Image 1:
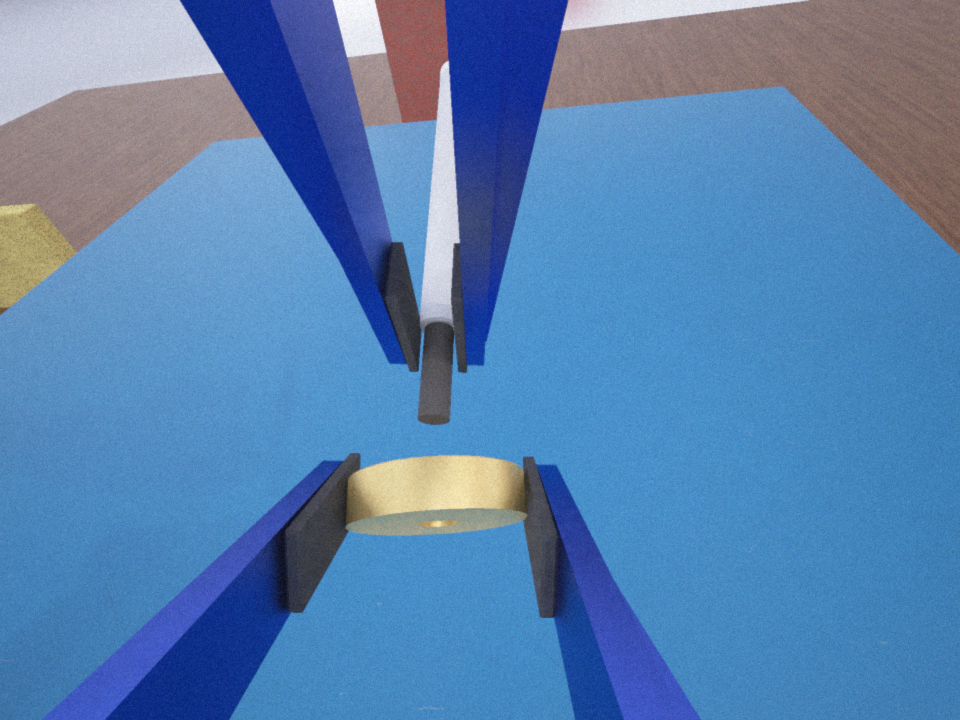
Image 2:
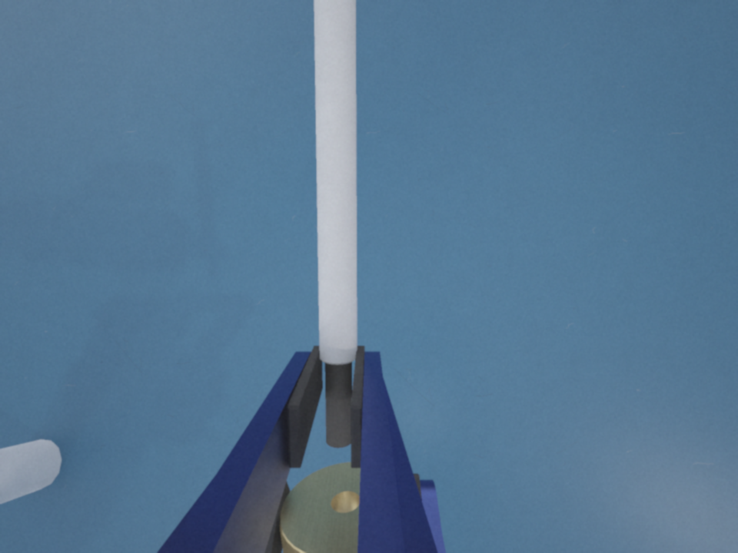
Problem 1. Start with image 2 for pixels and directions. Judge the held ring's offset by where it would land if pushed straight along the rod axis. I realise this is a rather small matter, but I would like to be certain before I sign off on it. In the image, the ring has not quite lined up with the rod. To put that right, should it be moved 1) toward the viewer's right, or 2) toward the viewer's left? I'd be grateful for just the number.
2
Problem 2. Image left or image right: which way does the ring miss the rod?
Image right
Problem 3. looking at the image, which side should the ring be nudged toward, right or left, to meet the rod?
left
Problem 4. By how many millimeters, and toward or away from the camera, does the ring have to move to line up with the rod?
5.8 mm away from the camera.
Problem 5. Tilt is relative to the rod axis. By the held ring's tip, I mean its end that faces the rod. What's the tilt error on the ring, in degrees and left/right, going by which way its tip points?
5° left
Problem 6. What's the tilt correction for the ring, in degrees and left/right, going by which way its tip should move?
5° right
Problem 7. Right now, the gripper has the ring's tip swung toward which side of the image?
Left
